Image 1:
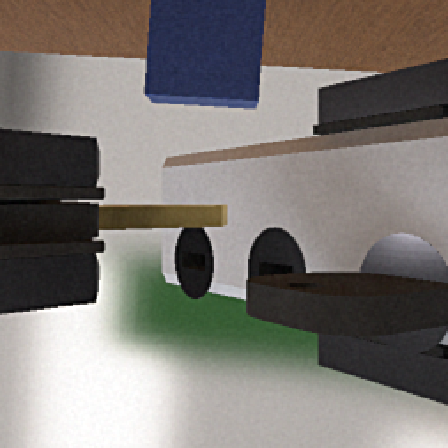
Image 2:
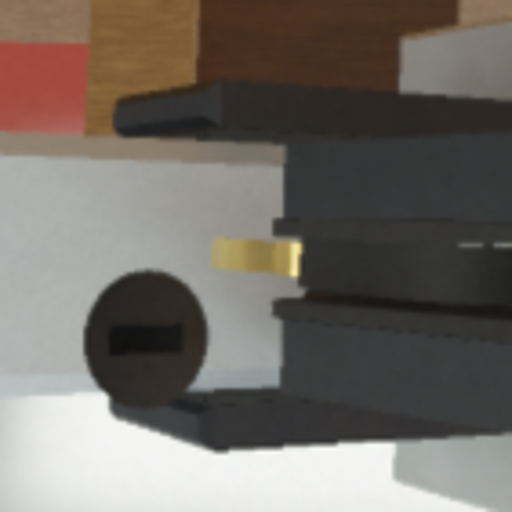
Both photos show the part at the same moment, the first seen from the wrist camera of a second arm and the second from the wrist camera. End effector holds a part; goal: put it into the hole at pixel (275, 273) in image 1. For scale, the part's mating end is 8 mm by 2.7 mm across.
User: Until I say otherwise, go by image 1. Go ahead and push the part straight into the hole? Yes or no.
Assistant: No. Tilt the part's rear end 2 degrees further from the camera, pivoting on its tip. Move the part 9 mm toward the bottom of the picture and 3 mm further from the camera. Then push it straight in.
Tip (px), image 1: [222, 214]
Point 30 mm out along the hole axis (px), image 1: [88, 287]
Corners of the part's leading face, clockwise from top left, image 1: [217, 204], [227, 204], [227, 224], [217, 223]
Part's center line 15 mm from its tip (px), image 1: [126, 216]
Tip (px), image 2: [222, 253]
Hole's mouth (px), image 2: [147, 339]
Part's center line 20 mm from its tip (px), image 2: [360, 263]
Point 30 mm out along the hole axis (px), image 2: [320, 376]
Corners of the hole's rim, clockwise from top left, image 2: [109, 325], [184, 323], [183, 353], [109, 355]
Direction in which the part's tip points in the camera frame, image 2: [-0.42, -0.01, 0.91]
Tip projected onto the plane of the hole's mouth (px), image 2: [167, 249]
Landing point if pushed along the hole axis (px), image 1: [284, 213]
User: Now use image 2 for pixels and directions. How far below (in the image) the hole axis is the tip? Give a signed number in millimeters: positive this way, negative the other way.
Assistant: -9
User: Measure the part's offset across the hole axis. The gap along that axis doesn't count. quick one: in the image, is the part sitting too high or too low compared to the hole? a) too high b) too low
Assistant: a
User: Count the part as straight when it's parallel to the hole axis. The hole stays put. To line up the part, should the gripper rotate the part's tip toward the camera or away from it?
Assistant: Rotate the tip 2° away from the camera.
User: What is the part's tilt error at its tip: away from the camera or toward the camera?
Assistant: The tip is off by 2° toward the camera.
